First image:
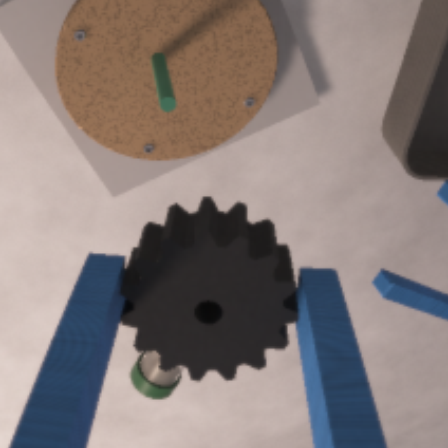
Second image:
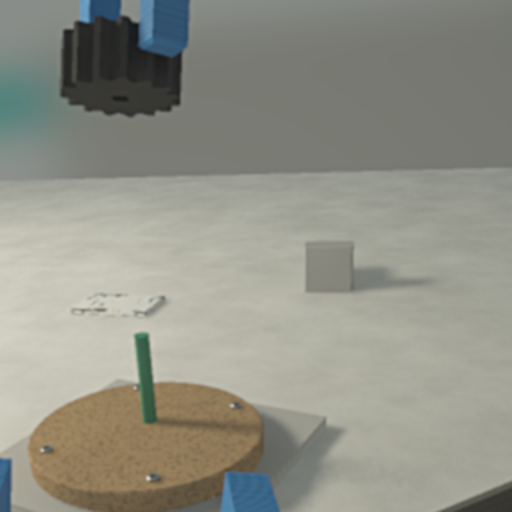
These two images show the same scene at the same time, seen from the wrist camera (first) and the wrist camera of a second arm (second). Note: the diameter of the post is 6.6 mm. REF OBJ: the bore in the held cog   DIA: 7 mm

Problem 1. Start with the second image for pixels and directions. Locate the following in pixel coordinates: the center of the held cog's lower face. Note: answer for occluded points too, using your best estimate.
[120, 98]

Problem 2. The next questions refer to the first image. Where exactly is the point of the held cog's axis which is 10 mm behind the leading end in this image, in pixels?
[209, 291]

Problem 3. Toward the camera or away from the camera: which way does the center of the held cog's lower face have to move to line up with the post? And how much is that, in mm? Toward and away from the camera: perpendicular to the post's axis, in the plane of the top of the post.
0.6 mm away

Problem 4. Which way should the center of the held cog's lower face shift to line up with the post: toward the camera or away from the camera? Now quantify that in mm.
0.6 mm away

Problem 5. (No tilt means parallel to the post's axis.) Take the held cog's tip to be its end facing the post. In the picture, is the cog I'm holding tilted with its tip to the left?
No

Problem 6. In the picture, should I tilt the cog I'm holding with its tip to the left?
Yes

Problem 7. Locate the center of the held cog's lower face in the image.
[211, 272]

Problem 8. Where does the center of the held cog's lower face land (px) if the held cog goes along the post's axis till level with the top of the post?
[170, 102]

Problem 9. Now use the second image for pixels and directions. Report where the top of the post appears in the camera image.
[141, 334]

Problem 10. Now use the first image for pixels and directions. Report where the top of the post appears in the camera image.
[168, 104]

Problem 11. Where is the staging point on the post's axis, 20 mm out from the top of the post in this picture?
[174, 132]

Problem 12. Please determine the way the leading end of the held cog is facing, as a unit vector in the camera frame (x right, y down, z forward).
[-0.03, -0.38, 0.92]

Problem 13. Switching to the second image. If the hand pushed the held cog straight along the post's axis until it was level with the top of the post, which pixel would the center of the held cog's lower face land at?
[144, 334]

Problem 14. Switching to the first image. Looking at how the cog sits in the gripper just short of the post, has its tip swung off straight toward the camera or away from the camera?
Its tip has swung 18° away from the camera.

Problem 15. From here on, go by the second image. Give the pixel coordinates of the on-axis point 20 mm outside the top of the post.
[136, 288]

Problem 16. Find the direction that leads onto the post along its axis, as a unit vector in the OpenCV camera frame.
[0.08, 0.91, 0.40]

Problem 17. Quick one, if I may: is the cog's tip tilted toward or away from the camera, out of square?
Toward
